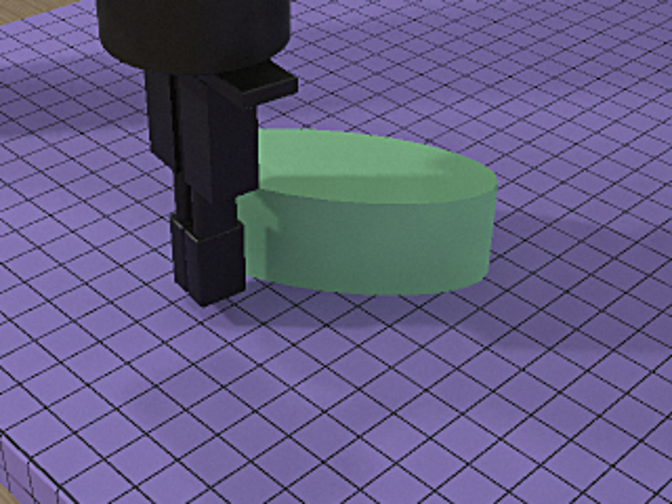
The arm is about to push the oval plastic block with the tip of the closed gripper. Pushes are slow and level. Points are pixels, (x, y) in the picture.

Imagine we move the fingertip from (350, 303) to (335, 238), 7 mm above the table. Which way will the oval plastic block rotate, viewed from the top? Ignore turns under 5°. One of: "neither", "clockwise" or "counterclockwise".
neither
